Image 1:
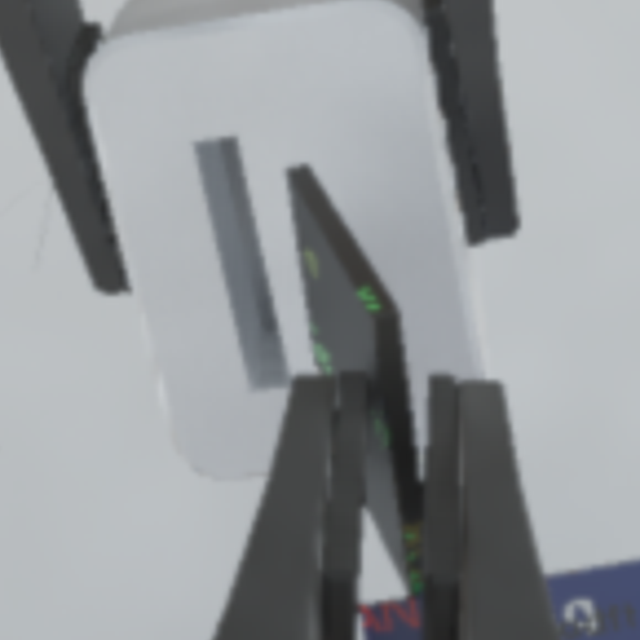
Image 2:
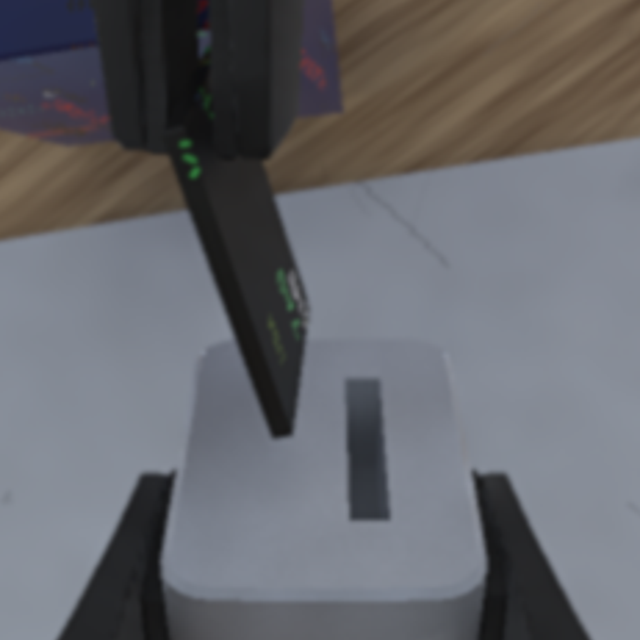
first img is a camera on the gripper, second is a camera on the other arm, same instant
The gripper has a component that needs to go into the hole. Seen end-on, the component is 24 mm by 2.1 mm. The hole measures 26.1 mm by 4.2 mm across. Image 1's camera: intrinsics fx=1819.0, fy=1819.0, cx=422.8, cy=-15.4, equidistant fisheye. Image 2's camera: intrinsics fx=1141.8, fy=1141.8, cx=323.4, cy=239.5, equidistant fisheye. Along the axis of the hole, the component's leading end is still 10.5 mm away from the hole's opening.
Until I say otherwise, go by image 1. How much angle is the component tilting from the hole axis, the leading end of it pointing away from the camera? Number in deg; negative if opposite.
6
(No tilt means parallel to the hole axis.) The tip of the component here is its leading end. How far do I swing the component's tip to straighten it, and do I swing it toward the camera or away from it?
6°, toward the camera
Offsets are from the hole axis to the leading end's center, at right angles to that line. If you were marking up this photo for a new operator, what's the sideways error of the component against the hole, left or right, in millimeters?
Right, 6.7 mm
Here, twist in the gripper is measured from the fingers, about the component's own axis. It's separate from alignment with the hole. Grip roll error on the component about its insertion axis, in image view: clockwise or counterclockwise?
counterclockwise
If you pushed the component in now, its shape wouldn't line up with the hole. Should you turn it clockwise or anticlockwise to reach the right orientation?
Turn it anticlockwise.
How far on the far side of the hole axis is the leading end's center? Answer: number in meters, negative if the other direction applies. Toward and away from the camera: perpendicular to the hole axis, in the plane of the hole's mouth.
-0.0040
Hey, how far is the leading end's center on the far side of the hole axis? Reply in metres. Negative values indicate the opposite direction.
-0.0040
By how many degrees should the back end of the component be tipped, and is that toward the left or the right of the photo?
15°, toward the left.
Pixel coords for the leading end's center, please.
(314, 292)
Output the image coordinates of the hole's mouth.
(243, 267)
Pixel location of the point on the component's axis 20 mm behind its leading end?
(367, 391)
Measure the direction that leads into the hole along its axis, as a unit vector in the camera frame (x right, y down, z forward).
[0.01, -0.28, 0.96]
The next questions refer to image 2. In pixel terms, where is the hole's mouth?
(365, 443)
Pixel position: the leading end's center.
(293, 369)
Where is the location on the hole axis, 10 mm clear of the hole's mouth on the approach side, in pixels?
(367, 366)
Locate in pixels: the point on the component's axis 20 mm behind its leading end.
(234, 197)
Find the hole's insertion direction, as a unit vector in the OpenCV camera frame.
[0.00, 0.90, 0.44]
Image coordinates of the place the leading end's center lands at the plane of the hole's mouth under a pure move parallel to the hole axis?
(294, 451)
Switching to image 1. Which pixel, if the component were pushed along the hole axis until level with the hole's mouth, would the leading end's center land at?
(322, 242)
